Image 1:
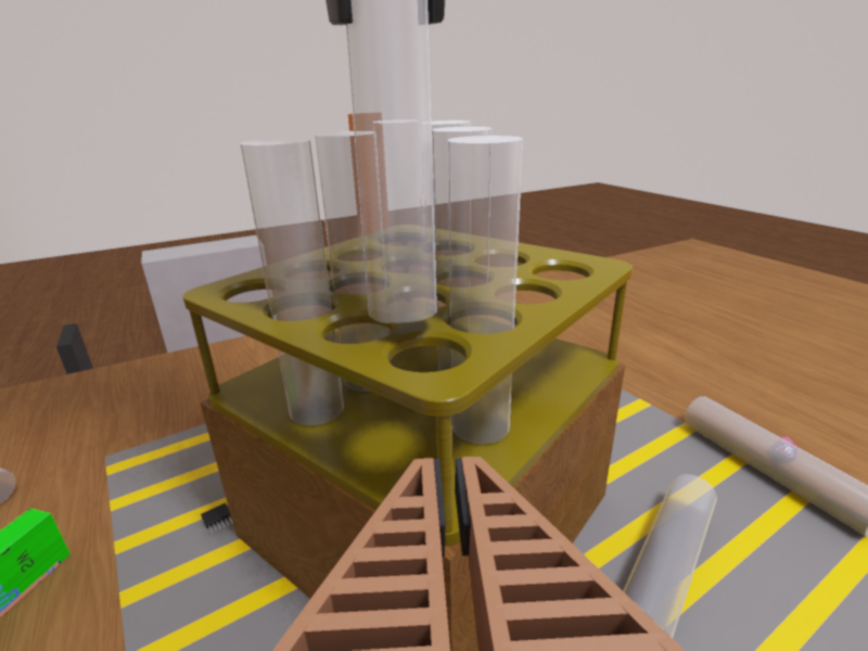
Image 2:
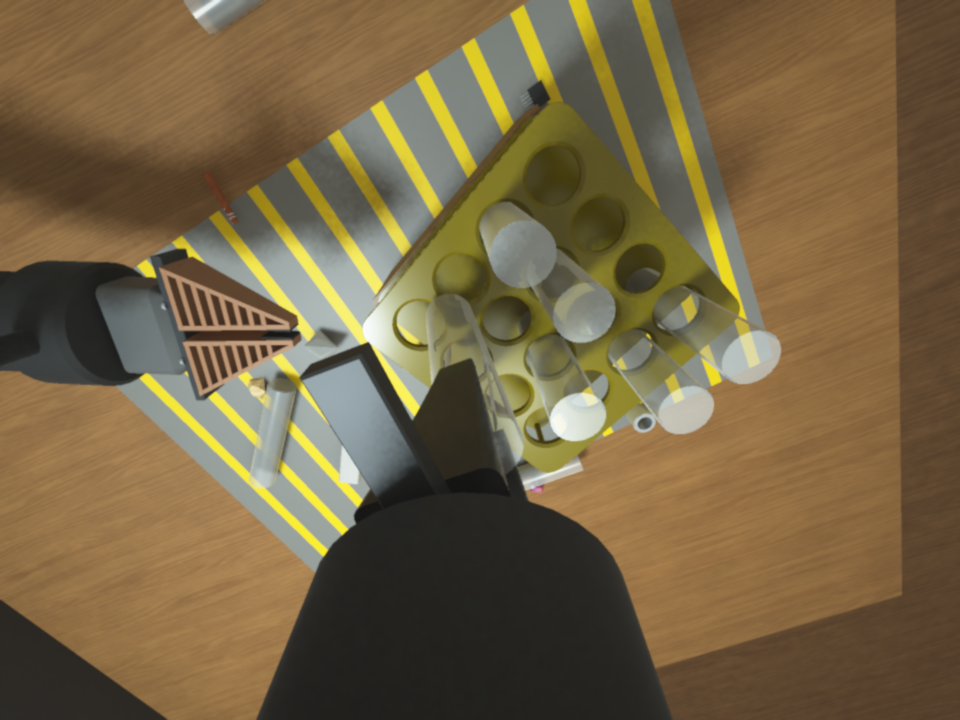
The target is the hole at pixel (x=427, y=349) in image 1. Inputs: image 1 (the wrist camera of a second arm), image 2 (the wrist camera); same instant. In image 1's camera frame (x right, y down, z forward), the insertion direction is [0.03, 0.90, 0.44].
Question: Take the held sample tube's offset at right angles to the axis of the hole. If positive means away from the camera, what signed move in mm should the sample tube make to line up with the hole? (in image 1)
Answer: -17.4 mm

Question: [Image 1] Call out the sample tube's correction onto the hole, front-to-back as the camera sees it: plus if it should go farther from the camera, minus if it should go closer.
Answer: -17.4 mm

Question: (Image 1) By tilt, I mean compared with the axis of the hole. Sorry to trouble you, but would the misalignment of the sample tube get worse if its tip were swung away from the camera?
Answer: No

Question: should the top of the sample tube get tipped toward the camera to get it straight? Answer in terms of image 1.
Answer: yes

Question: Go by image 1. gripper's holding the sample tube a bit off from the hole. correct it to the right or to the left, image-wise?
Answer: to the right

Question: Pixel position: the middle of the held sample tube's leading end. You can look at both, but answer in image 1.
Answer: [402, 313]

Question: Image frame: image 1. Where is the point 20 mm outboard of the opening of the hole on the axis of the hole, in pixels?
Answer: [425, 299]

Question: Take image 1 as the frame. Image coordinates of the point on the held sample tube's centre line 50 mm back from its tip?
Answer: [395, 182]

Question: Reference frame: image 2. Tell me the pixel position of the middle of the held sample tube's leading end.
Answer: [449, 316]

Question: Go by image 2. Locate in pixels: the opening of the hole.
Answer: [420, 325]

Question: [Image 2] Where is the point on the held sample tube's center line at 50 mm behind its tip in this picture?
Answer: [457, 350]

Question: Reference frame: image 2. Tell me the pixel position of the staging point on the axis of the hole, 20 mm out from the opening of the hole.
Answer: [417, 338]

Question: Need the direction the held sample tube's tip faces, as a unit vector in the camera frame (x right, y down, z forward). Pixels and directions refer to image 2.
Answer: [-0.14, -0.41, 0.90]

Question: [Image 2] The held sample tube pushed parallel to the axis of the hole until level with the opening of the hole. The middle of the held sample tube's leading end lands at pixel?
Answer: [449, 311]

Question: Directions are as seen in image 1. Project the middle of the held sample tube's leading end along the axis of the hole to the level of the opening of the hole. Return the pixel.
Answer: [403, 330]
